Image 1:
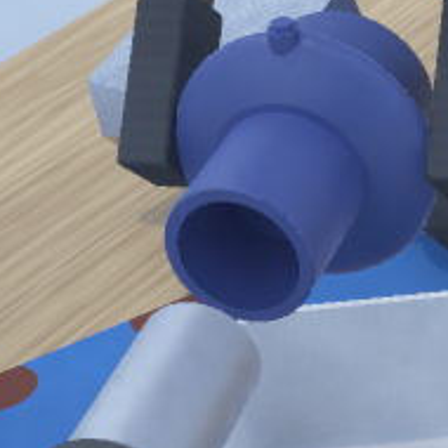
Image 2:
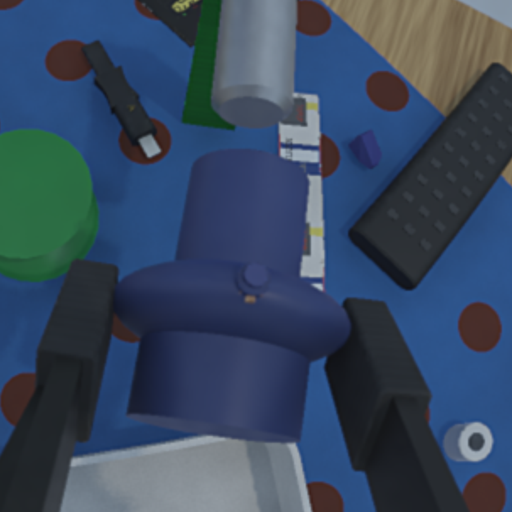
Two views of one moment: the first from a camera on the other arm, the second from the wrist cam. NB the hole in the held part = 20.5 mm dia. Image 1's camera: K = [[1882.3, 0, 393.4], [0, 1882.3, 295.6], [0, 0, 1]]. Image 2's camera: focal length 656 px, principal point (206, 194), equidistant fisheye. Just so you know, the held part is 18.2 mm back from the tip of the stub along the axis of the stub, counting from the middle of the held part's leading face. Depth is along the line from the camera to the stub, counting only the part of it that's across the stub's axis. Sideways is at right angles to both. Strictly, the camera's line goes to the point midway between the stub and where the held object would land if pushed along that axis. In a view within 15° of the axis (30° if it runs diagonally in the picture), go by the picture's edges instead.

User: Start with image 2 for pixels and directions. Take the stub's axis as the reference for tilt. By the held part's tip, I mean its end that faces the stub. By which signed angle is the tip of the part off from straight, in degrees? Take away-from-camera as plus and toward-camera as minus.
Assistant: +3.3°
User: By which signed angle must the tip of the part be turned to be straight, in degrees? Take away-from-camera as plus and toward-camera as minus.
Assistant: -3.3°
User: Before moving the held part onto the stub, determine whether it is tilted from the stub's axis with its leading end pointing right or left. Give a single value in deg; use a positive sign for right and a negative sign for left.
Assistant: 3.1
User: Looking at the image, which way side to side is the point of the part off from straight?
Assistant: Right
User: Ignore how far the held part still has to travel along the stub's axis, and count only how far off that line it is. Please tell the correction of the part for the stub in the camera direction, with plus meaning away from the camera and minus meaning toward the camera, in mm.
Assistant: +5 mm
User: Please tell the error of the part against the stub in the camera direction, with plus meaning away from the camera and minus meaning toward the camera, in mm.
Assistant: -5 mm
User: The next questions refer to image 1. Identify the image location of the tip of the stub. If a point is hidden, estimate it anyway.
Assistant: (204, 349)
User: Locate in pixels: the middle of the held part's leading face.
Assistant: (237, 257)
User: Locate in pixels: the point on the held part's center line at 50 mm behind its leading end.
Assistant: (342, 101)
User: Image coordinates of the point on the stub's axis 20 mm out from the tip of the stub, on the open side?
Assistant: (246, 279)
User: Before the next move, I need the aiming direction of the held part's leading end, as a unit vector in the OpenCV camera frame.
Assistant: [-0.30, 0.57, -0.77]
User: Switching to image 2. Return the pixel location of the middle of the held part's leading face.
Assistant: (250, 177)
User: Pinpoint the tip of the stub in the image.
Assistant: (251, 113)
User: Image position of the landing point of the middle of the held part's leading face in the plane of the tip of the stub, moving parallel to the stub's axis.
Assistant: (256, 102)
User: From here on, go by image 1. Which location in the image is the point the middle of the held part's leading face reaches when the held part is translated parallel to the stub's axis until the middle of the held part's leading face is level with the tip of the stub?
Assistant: (198, 320)
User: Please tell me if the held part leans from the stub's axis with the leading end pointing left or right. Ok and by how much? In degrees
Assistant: Left, 1.4°
